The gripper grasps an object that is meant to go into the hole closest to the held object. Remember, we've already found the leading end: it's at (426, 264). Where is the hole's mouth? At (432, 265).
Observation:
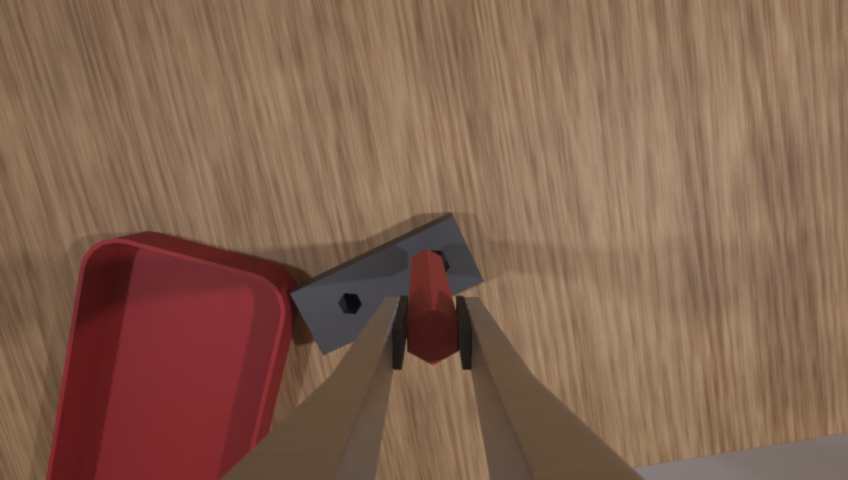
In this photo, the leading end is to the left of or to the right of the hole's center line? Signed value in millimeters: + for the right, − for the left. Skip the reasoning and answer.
-3.2

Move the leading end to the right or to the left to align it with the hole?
Right

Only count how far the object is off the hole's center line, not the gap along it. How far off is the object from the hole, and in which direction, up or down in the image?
5.0 mm up

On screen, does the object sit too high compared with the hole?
Yes

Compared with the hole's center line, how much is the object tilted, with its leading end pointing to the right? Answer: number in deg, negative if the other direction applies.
-1
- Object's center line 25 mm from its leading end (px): (427, 275)
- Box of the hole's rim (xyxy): [415, 249, 449, 280]
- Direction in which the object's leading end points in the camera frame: [-0.01, -0.15, 0.99]
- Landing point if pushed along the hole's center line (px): (426, 256)
